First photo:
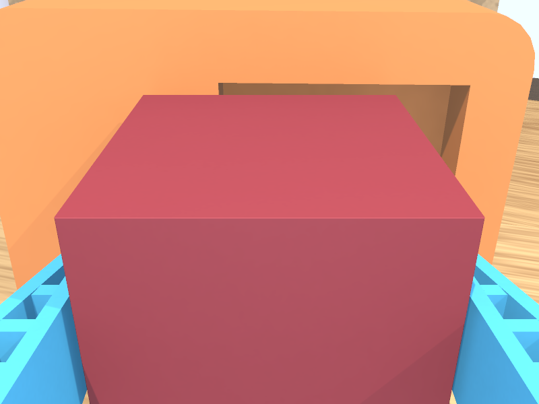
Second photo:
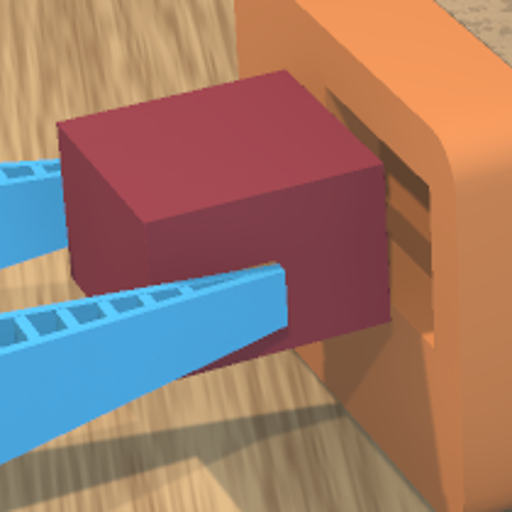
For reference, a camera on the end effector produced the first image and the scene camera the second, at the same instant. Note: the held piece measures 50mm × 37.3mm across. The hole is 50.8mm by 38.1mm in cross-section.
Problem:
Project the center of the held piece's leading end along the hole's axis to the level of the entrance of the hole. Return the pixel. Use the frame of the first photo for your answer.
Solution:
[269, 175]

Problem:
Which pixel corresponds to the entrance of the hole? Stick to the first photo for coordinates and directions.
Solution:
[338, 171]

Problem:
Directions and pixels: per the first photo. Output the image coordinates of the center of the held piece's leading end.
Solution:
[269, 180]

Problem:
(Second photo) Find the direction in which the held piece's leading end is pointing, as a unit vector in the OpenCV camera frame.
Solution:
[0.87, -0.23, 0.43]

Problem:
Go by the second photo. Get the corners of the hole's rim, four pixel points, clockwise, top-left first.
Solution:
[325, 85], [429, 186], [434, 349], [332, 242]

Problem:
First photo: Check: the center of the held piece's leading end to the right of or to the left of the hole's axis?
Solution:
left

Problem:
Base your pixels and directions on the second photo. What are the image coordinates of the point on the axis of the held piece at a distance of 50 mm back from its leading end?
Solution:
[114, 249]

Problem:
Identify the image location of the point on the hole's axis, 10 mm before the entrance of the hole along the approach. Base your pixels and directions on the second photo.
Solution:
[335, 226]

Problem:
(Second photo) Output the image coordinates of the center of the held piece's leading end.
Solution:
[337, 193]

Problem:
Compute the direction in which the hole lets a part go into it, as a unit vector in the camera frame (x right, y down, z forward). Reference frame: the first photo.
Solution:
[0.00, -0.44, 0.90]

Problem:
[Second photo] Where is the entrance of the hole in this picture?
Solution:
[379, 215]

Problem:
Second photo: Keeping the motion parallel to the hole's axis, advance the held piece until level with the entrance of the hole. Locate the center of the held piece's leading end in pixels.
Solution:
[349, 190]

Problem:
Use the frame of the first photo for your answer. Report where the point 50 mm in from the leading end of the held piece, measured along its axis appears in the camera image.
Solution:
[269, 334]

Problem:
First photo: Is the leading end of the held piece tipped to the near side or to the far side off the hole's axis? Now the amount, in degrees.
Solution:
0°
